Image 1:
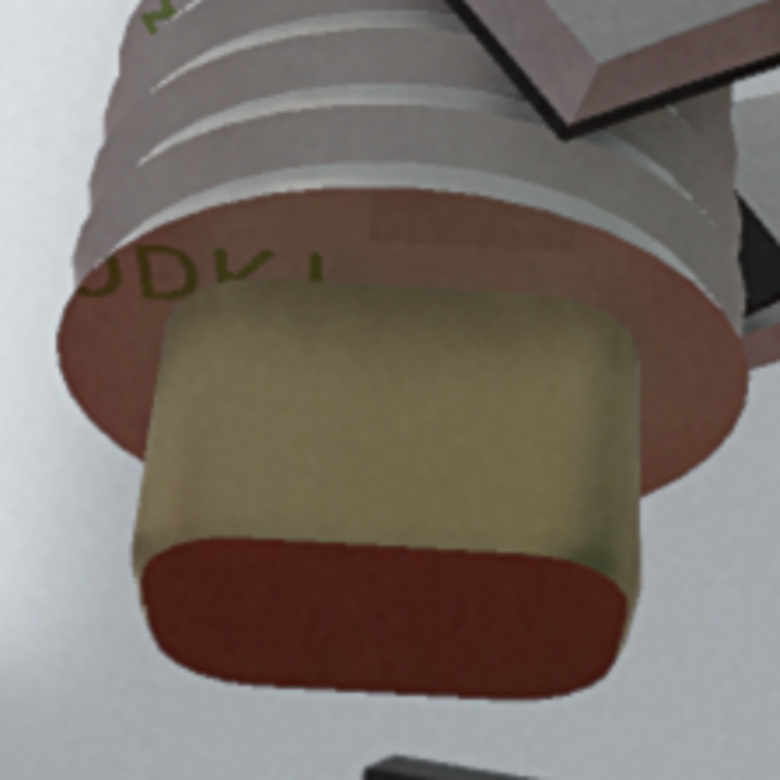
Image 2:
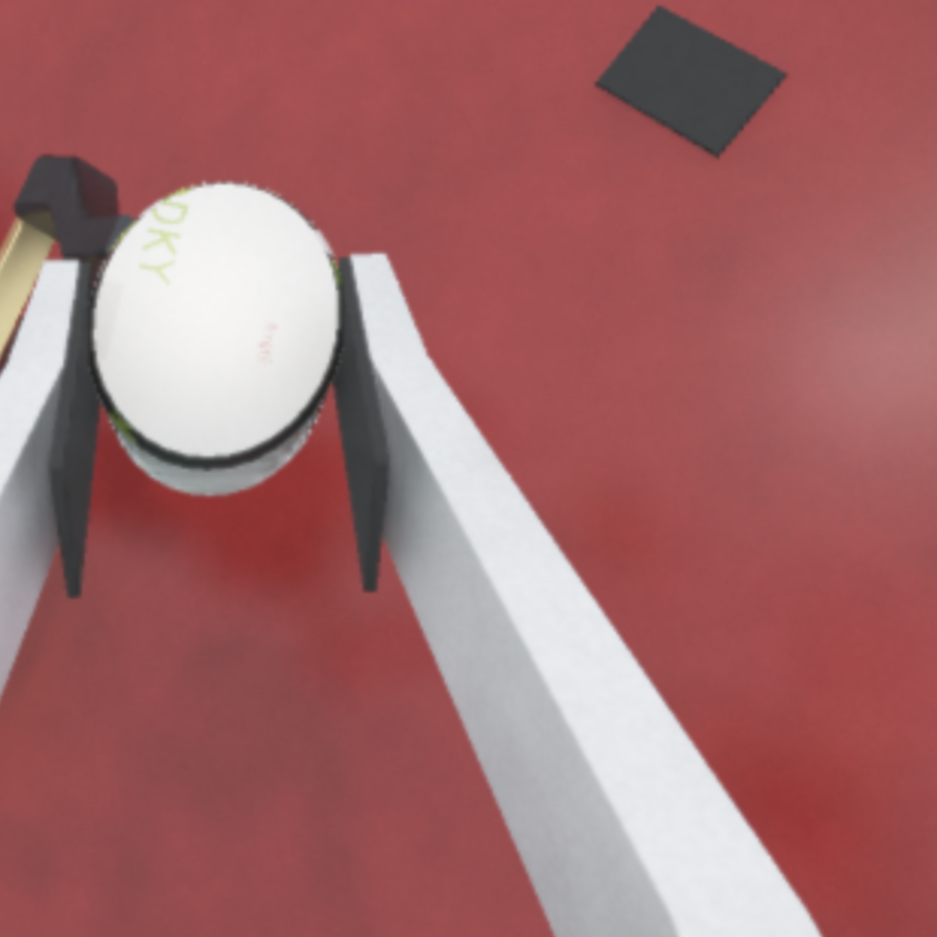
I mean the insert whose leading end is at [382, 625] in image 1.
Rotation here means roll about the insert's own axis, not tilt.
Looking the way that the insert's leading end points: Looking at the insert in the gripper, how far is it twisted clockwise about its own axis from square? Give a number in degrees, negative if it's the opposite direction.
13

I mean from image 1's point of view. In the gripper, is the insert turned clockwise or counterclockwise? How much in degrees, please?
Counterclockwise, 13°

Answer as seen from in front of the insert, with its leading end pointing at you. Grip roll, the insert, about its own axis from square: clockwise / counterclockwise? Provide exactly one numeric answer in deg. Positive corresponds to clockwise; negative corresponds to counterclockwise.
-13

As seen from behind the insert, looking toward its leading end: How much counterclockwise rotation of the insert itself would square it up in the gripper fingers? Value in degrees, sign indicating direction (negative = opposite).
13
